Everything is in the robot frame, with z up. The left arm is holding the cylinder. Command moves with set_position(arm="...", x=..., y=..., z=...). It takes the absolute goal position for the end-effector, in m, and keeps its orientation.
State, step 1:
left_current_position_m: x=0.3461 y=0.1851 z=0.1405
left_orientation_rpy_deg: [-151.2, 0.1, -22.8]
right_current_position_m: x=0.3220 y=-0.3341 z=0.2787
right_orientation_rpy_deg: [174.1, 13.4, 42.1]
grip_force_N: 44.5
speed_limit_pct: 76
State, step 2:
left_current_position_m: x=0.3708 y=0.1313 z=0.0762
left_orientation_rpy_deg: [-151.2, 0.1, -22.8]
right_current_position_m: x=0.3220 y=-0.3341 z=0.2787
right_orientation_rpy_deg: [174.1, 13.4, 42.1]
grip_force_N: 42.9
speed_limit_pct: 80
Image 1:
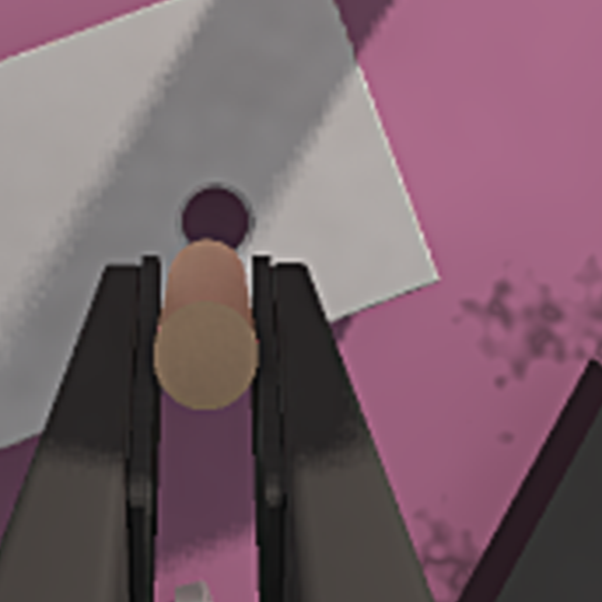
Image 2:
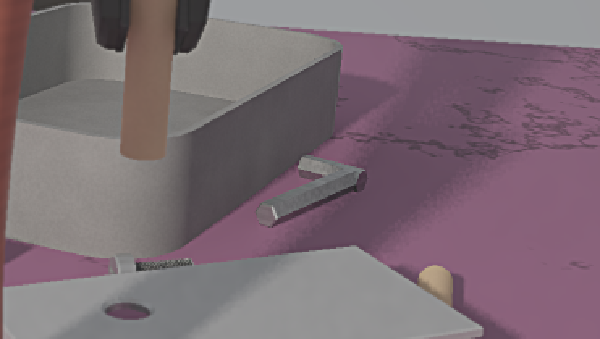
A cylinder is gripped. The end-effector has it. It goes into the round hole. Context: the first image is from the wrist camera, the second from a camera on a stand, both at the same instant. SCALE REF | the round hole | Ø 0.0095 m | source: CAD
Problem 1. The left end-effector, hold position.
set_position(arm="left", x=0.3708, y=0.1313, z=0.0762)
